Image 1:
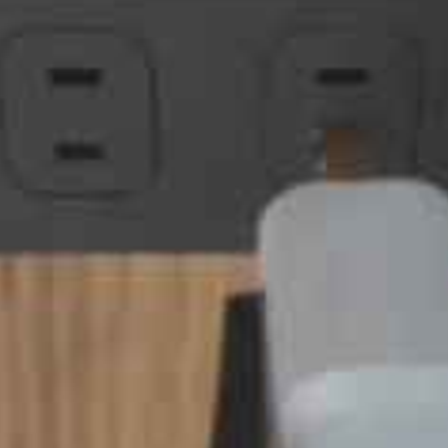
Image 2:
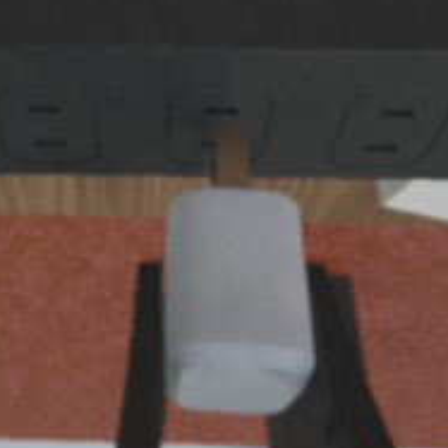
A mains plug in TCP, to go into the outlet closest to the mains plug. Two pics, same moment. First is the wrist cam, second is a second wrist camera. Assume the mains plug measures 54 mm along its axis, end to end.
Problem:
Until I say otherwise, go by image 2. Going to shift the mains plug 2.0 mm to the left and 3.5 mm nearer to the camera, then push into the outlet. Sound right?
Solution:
Not yet. That move goes the wrong way. Tilt the mains plug's rear end 4.5° further from the camera, pivoting on its tip. Shift the mains plug 2.0 mm to the left and 3.5 mm further from the camera. Then slide it straight in.

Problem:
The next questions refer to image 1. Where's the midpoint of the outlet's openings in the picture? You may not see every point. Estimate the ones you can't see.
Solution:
[341, 115]

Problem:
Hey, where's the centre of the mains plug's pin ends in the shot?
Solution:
[333, 161]

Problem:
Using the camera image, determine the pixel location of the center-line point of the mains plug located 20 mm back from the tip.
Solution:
[353, 253]

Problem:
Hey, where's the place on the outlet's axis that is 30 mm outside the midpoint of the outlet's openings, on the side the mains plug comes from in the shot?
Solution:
[364, 235]

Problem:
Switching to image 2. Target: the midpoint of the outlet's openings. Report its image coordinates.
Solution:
[217, 130]

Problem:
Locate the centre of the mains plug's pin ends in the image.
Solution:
[227, 145]

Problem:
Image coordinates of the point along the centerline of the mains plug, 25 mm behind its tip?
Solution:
[230, 243]

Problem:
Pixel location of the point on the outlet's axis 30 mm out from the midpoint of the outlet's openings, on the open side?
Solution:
[224, 248]

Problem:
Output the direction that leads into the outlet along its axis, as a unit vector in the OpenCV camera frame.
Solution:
[0.02, -0.83, 0.56]

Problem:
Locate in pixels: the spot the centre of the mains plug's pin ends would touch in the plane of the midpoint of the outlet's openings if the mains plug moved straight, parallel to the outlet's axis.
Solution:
[225, 120]

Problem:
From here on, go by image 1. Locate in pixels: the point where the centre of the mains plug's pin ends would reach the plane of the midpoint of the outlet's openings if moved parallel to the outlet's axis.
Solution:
[329, 137]
